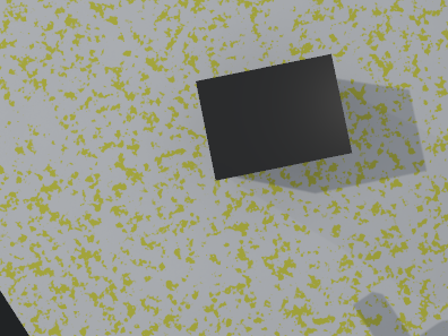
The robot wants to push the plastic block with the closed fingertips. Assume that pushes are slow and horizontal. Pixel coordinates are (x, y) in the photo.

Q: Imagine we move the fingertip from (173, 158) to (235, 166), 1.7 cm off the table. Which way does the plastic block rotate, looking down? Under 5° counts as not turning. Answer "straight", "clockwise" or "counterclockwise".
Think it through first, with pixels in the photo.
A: In the photo, it goes mostly right.
The center of mass is at (270, 121).
The push's line passes below the center of mass.
Pushing right, below the center of mass, turns it counterclockwise.
Answer: counterclockwise
